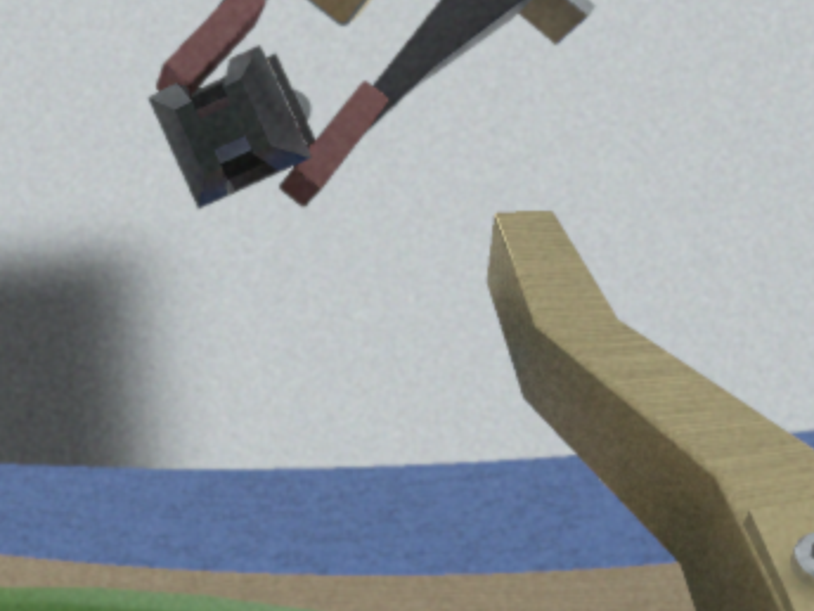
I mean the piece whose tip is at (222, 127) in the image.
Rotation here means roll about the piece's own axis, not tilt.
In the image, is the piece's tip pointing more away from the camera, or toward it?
toward
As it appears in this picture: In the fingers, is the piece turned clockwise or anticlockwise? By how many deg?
clockwise, 26.7°
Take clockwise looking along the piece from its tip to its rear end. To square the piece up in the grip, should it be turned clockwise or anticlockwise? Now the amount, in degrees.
anticlockwise, 26.7°
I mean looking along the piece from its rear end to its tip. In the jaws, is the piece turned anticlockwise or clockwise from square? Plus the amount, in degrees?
anticlockwise, 26.7°
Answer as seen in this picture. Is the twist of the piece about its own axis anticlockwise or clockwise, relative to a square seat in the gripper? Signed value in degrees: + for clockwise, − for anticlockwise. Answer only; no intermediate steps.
+26.7
